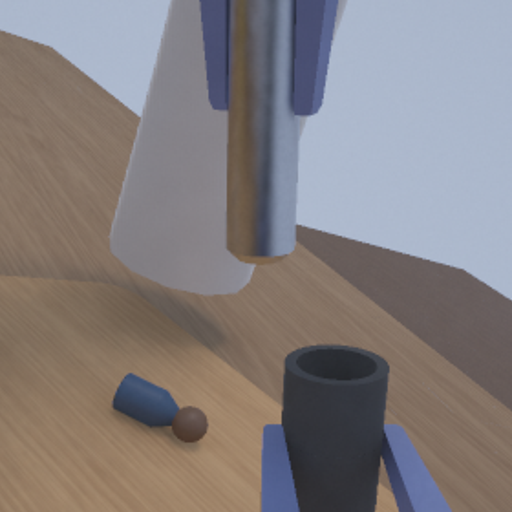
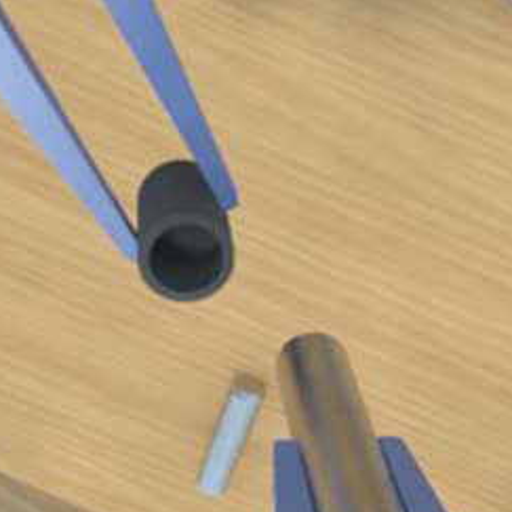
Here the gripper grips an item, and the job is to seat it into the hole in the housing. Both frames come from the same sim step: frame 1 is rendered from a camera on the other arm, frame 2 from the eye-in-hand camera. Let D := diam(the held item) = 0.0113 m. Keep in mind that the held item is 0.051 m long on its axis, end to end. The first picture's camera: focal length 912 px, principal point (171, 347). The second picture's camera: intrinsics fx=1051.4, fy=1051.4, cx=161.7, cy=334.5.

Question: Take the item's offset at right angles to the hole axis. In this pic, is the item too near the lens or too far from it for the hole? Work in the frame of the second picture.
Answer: Too far

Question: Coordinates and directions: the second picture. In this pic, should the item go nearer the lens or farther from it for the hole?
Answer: Nearer

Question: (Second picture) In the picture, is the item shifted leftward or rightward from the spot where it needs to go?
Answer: It's shifted rightward.

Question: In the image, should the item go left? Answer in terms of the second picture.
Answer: Yes
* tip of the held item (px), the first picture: (259, 257)
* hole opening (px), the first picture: (336, 363)
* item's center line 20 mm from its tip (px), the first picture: (263, 135)
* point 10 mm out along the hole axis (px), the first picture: (341, 300)
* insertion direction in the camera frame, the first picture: [0.00, 0.93, 0.38]
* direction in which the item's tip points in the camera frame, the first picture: [0.01, 0.92, 0.38]
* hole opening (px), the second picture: (186, 259)
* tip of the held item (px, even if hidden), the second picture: (309, 358)
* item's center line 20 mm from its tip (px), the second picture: (330, 431)
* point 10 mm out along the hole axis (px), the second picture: (189, 288)
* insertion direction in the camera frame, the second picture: [-0.02, -0.50, 0.87]
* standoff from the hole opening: 10.6 mm
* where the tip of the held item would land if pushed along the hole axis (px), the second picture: (300, 325)
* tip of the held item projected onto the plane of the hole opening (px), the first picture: (257, 317)
